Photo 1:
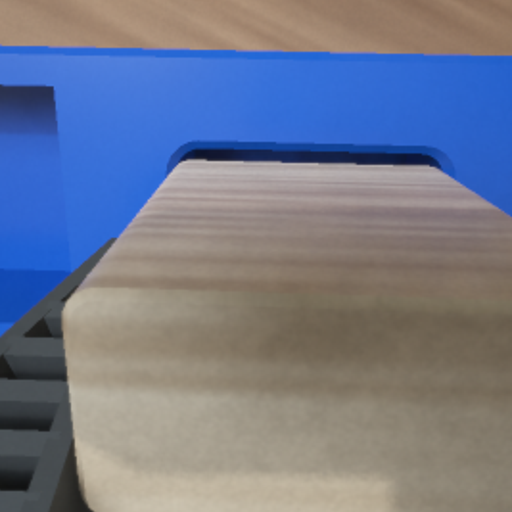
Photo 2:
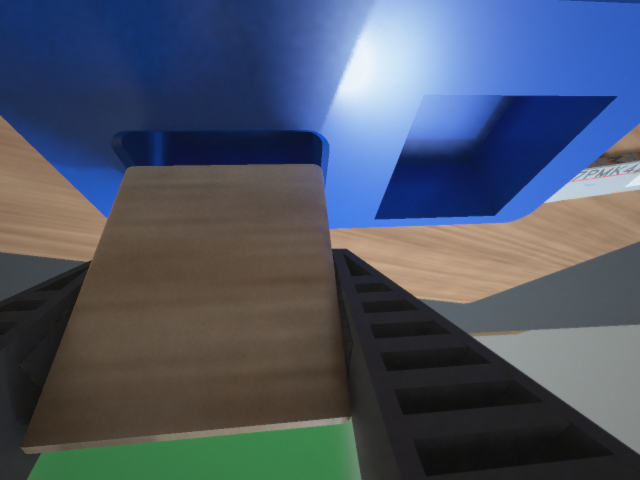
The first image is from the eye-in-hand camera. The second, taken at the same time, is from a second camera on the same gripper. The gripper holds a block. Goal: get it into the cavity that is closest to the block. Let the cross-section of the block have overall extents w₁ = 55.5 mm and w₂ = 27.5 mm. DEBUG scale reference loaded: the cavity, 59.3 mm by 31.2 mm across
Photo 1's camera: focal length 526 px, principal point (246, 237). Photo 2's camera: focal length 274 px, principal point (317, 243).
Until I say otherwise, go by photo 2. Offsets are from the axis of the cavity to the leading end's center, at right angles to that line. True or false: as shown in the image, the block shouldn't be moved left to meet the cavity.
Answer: False
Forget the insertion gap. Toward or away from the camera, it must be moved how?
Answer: Toward the camera
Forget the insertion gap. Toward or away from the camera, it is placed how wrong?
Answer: Too far away from the camera
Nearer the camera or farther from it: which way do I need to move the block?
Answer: Nearer the camera.
